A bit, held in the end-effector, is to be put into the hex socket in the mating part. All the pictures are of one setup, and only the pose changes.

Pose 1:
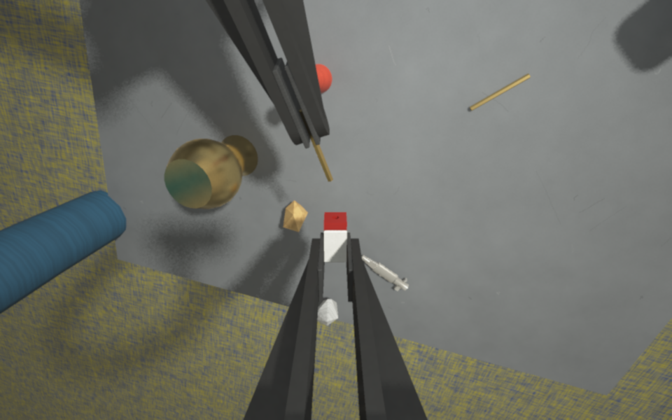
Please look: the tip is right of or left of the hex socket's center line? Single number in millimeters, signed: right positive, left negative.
-2.7
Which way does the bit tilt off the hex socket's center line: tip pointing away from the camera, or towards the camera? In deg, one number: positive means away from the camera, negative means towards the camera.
11
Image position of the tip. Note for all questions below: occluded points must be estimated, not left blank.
[330, 180]
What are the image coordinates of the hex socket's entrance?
[335, 217]
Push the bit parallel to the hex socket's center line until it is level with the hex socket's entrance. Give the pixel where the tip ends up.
[330, 218]

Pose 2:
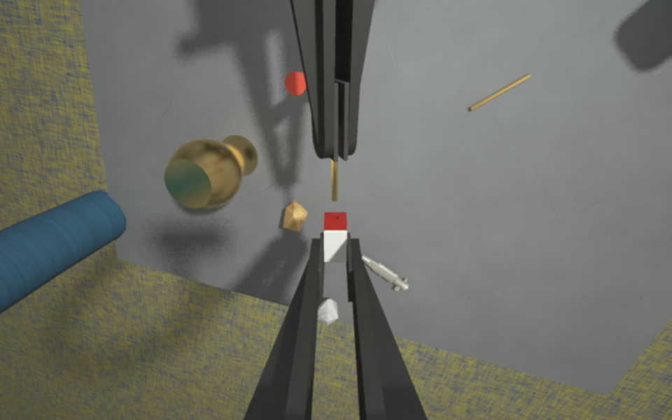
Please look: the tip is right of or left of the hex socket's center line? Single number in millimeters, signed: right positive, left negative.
-0.3
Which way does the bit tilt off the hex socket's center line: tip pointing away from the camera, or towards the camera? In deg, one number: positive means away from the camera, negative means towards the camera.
0
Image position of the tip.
[334, 200]
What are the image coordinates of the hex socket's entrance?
[335, 217]
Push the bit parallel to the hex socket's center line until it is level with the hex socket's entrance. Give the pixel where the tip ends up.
[334, 217]

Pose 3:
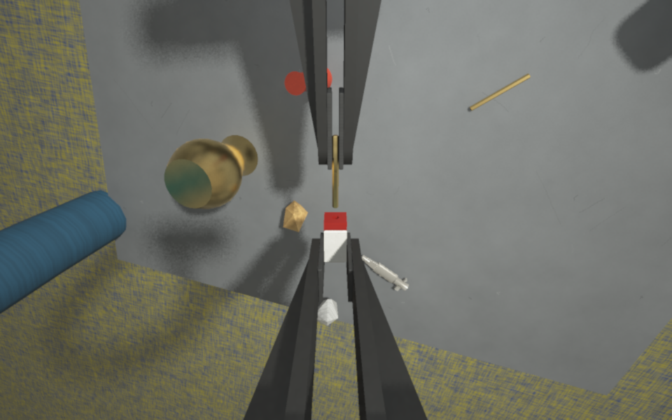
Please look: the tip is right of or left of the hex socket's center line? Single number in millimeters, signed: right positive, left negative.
0.0
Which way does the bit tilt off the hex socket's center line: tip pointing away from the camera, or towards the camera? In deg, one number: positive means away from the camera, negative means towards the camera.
0
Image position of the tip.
[335, 207]
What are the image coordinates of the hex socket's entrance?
[335, 217]
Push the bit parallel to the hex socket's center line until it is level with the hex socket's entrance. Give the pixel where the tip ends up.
[335, 217]

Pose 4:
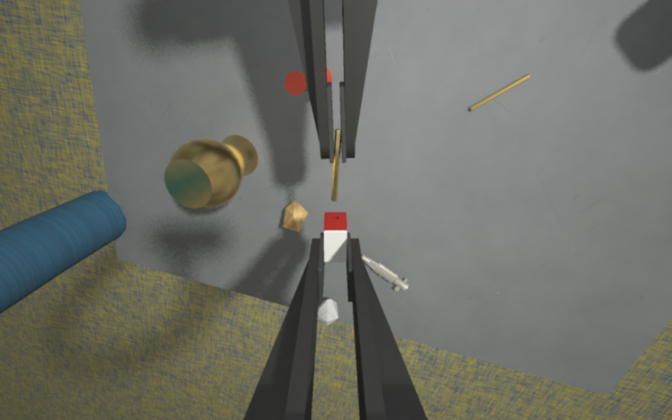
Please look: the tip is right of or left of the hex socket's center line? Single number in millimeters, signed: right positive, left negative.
-0.7
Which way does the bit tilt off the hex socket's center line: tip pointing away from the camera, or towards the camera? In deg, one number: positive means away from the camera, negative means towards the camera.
0
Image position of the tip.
[334, 200]
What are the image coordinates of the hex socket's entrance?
[335, 217]
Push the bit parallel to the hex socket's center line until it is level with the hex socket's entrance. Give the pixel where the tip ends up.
[334, 214]

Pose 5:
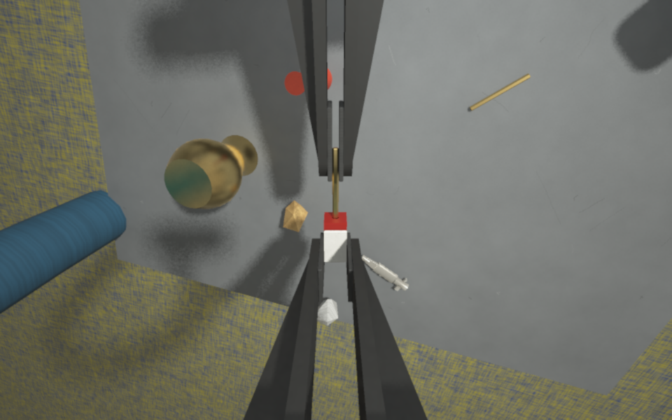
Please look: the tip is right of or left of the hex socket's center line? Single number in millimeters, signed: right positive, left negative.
0.0
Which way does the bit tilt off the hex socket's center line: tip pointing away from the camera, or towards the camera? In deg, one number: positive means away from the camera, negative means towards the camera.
0
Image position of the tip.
[335, 217]
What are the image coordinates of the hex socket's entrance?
[335, 217]
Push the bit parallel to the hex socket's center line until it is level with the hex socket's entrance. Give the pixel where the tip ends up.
[335, 217]

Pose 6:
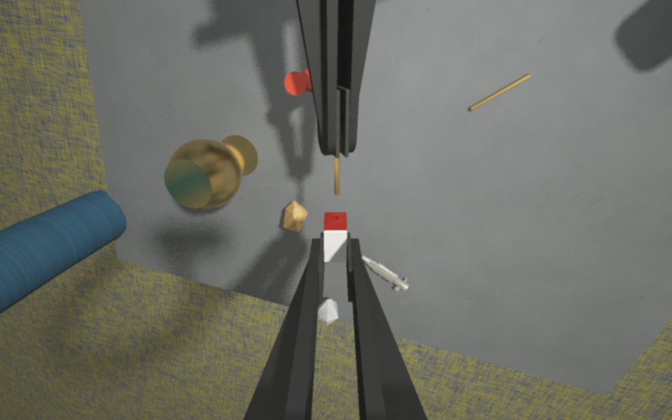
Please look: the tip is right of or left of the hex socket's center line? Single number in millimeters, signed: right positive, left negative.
1.1
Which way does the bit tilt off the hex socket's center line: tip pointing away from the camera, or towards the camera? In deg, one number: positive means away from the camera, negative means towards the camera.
-8
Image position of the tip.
[337, 194]
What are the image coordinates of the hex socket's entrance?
[335, 217]
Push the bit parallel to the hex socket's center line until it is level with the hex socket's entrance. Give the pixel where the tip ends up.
[337, 202]

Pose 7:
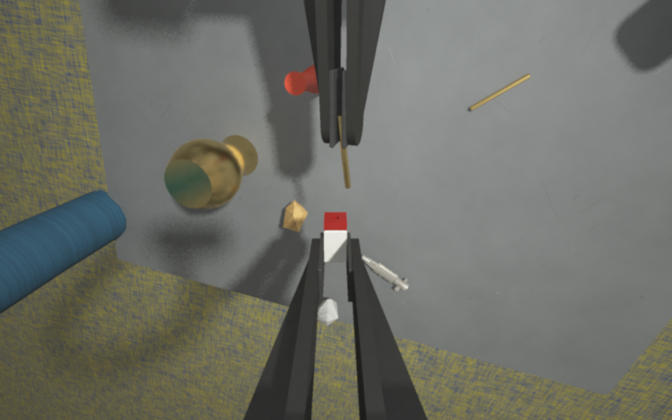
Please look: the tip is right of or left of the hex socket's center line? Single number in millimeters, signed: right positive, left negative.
7.2
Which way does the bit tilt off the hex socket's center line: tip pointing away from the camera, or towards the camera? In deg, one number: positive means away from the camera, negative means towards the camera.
0
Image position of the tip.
[348, 187]
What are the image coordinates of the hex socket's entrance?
[335, 217]
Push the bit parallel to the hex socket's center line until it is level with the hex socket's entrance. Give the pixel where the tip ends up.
[347, 211]
